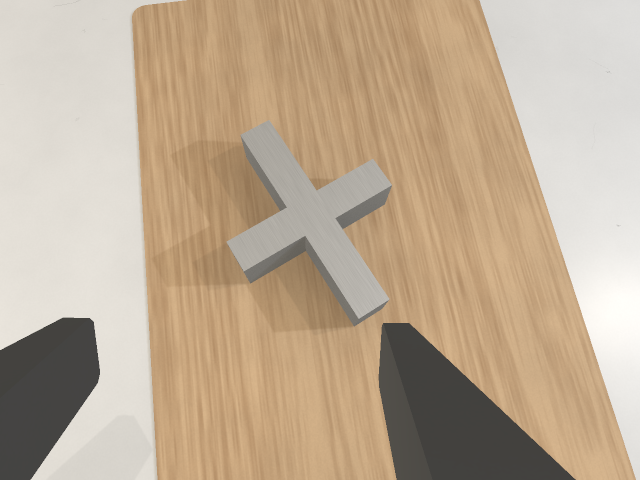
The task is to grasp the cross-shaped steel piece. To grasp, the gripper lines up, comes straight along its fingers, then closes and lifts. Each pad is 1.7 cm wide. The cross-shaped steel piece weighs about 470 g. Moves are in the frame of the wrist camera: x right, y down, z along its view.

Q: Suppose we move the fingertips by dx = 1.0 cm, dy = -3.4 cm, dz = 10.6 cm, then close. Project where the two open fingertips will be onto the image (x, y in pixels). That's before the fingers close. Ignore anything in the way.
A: (225, 222) and (373, 225)

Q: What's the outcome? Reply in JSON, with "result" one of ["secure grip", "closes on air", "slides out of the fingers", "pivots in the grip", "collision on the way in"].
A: {"result": "secure grip"}

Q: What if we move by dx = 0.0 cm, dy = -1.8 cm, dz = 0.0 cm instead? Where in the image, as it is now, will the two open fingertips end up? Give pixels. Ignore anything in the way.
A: (97, 272) and (380, 277)

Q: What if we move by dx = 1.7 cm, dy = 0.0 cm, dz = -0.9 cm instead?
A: (156, 356) and (463, 361)
